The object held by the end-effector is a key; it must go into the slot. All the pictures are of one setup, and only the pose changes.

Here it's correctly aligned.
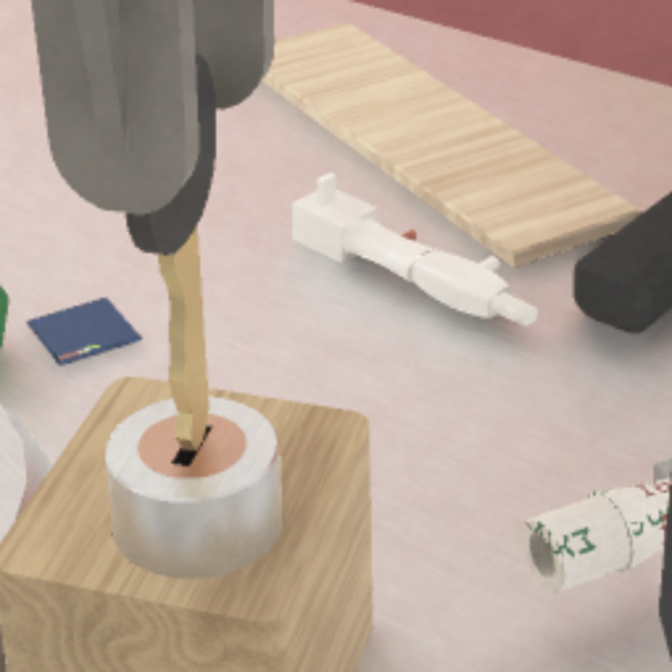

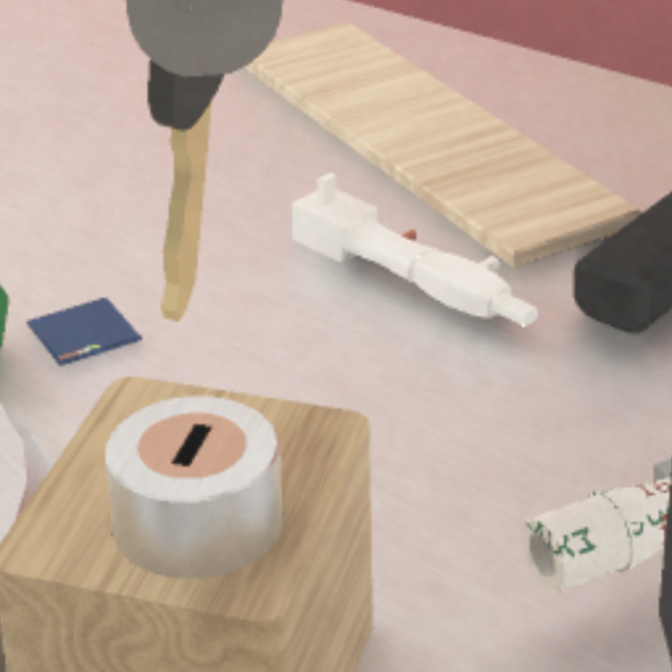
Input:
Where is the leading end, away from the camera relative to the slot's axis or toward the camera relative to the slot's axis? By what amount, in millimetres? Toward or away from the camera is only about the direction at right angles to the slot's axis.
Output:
Away, 4 mm
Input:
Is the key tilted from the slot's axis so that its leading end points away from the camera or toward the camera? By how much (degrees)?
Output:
Away, 7°
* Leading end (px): (174, 314)
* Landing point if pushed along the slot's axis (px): (183, 430)

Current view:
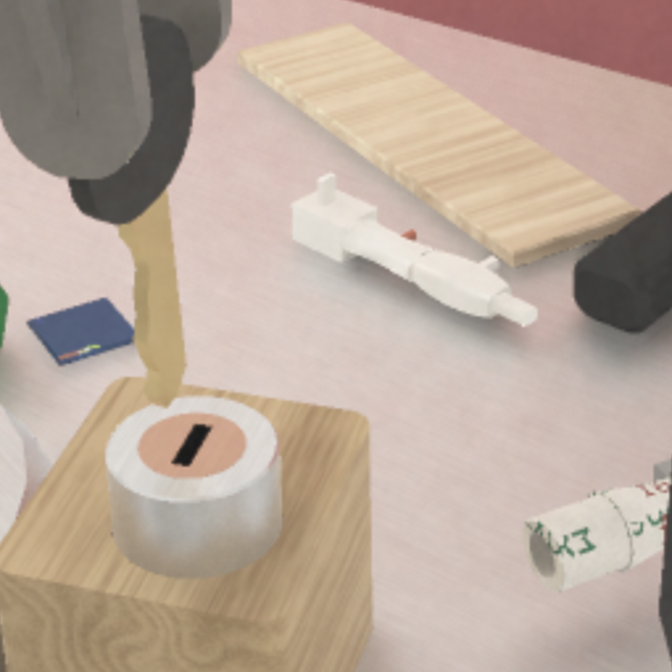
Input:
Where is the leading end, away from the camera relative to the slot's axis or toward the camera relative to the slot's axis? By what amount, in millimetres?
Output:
Away, 1 mm
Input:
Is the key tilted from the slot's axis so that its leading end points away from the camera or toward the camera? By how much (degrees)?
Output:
Away, 6°
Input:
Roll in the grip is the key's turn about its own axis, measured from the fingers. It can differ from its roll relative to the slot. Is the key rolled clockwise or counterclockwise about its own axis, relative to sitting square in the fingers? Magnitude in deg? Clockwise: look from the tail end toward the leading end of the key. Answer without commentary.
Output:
Clockwise, 10°
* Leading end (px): (164, 400)
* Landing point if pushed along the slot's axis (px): (168, 443)

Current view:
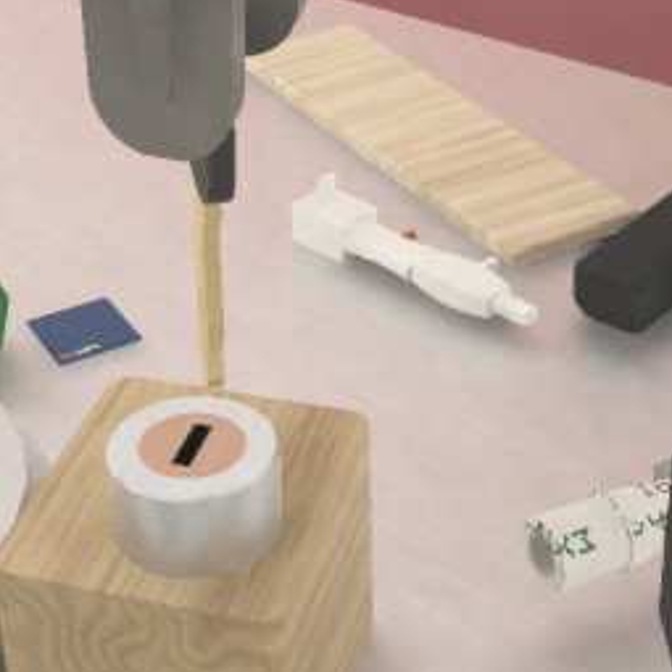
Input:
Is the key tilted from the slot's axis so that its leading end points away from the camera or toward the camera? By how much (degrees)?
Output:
Away, 6°
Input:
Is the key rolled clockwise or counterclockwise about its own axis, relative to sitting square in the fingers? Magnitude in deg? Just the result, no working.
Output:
Counterclockwise, 29°
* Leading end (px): (213, 381)
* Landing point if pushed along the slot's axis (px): (217, 443)

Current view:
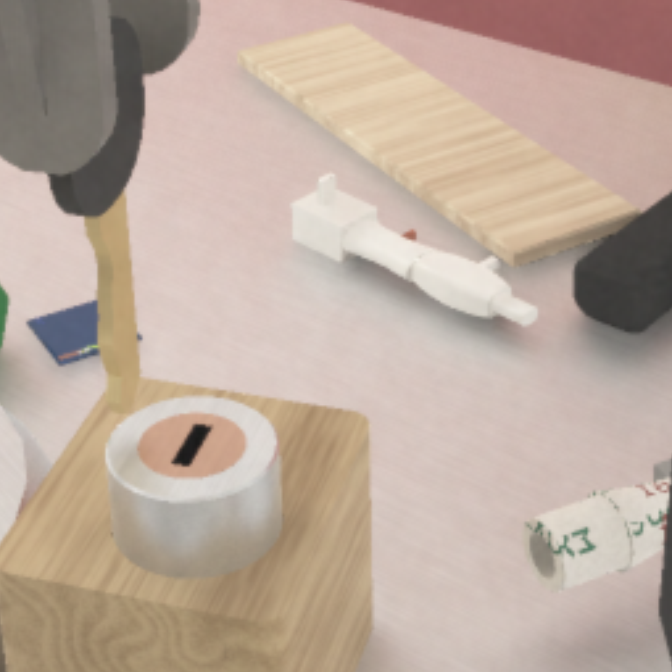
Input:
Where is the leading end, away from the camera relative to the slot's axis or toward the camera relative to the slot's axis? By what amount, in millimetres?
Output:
Away, 5 mm
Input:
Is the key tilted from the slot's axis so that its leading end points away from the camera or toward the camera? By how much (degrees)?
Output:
0°
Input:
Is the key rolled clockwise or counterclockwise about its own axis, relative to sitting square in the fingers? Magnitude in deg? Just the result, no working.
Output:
0°
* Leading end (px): (122, 407)
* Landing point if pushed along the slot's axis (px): (124, 428)

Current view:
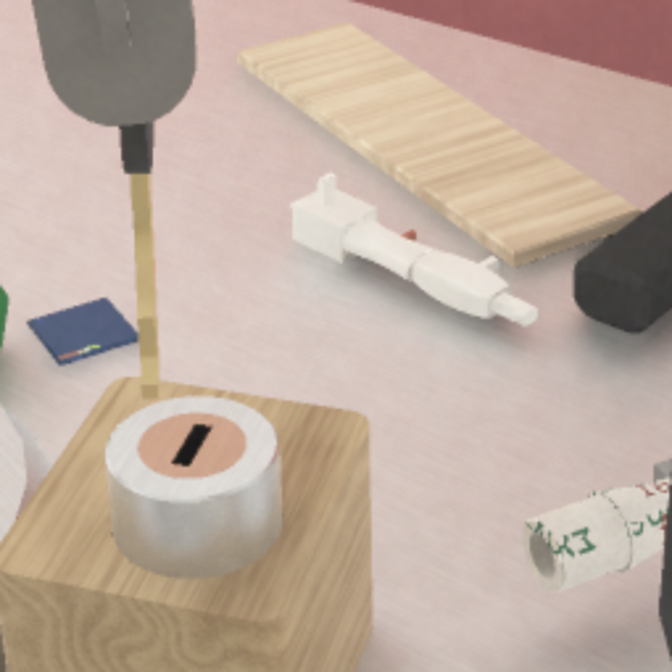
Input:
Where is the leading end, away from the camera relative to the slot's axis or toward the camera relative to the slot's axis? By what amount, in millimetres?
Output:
Toward, 4 mm
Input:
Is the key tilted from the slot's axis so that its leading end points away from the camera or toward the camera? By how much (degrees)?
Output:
Toward, 6°
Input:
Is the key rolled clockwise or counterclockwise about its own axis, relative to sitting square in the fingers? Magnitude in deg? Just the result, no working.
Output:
0°
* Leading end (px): (151, 394)
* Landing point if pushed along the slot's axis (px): (156, 466)

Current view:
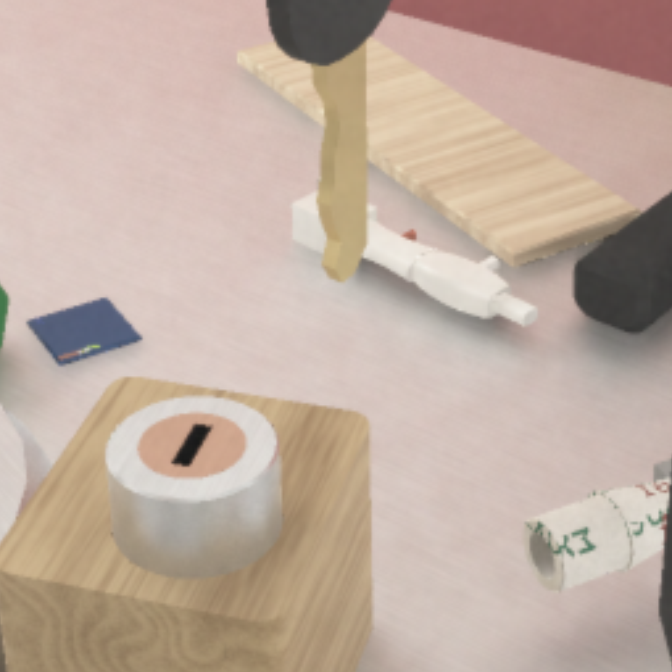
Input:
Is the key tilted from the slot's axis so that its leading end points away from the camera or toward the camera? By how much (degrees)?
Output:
Away, 2°
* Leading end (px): (341, 275)
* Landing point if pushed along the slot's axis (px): (345, 439)

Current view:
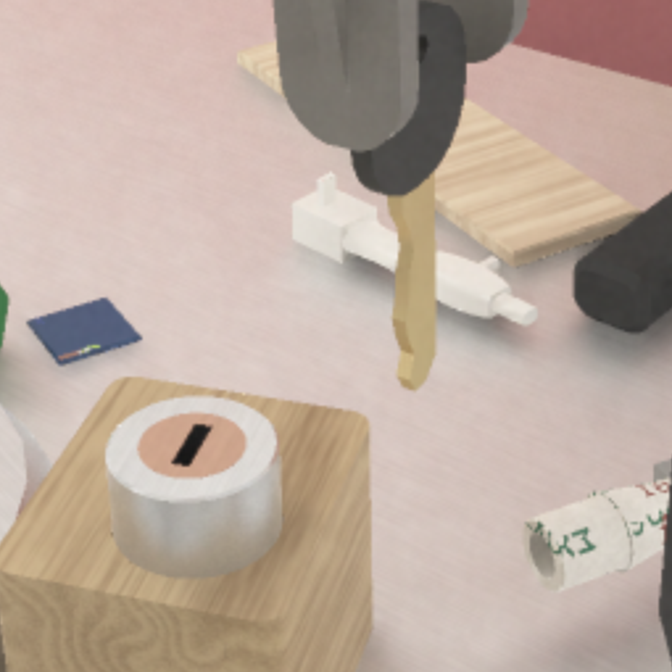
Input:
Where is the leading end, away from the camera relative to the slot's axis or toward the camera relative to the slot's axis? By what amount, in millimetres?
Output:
Away, 9 mm
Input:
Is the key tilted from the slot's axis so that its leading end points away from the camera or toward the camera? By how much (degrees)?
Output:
Away, 1°
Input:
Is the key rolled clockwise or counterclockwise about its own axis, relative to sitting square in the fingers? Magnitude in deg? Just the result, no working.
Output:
0°
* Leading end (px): (413, 384)
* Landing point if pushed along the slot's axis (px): (413, 397)
